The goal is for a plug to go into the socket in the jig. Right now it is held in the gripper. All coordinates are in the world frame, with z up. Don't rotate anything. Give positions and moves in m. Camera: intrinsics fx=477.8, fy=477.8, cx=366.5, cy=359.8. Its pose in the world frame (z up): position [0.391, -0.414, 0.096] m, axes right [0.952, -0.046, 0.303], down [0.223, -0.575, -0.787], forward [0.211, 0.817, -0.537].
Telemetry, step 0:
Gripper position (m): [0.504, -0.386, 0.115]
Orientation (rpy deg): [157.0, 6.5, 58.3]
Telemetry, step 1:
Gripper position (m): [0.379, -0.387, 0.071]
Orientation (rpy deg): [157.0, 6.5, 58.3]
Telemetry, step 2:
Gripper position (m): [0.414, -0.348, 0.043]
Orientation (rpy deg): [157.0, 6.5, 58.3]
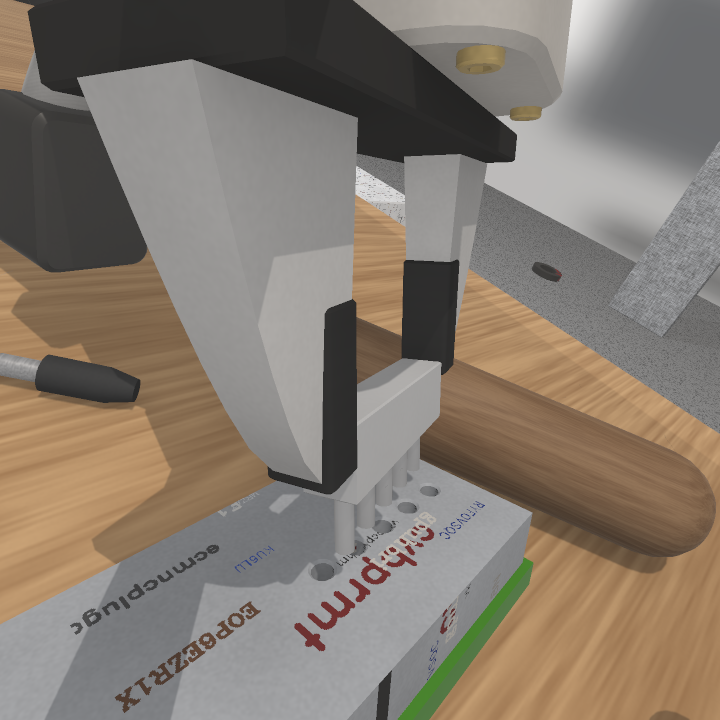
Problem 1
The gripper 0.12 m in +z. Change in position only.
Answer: [0.000, 0.000, 0.120]
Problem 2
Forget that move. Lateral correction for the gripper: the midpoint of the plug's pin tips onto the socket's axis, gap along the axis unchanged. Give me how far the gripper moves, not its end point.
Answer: [0.000, 0.000, 0.000]
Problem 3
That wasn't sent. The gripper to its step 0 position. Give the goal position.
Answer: [0.504, -0.386, 0.115]
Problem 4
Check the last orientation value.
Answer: [157.0, 6.5, 58.3]
